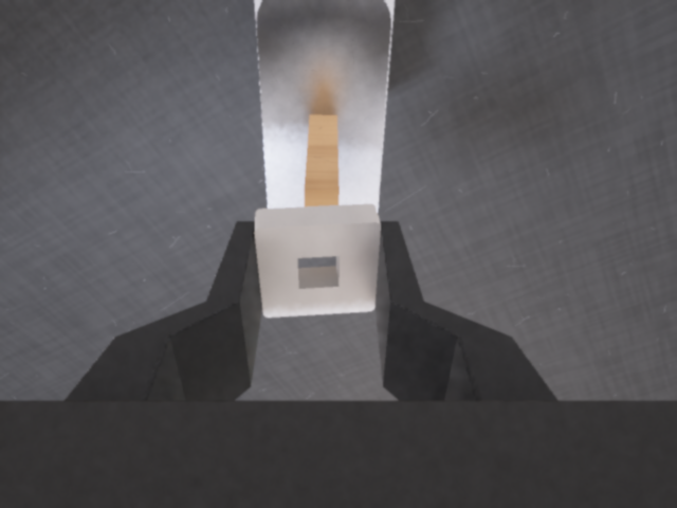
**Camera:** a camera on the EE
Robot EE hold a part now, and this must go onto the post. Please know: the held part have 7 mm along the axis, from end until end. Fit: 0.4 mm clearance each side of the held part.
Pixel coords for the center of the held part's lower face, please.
[316, 252]

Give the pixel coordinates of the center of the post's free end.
[321, 205]

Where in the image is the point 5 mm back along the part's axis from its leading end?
[318, 266]

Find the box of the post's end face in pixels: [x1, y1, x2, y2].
[303, 190, 339, 220]

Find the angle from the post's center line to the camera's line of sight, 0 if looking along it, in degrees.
32

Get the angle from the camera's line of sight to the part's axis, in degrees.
40

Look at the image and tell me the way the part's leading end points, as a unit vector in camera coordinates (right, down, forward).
[-0.08, -0.63, 0.77]

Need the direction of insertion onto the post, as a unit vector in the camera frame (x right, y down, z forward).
[0.00, -0.60, 0.80]

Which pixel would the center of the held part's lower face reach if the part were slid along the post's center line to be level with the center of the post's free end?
[317, 227]

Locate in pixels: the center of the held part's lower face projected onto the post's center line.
[321, 229]

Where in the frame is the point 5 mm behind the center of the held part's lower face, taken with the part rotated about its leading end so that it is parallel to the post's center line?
[316, 265]

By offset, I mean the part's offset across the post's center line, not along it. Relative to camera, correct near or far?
Near

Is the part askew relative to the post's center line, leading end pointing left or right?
left

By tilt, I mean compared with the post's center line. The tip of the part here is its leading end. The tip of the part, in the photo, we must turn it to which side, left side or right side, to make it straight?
right

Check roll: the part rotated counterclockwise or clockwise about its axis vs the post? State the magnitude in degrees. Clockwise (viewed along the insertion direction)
1 deg counterclockwise

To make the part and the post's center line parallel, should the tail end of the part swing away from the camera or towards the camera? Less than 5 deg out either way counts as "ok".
ok

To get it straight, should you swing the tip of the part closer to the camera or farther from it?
farther

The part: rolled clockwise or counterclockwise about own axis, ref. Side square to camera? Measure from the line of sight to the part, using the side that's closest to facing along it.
clockwise
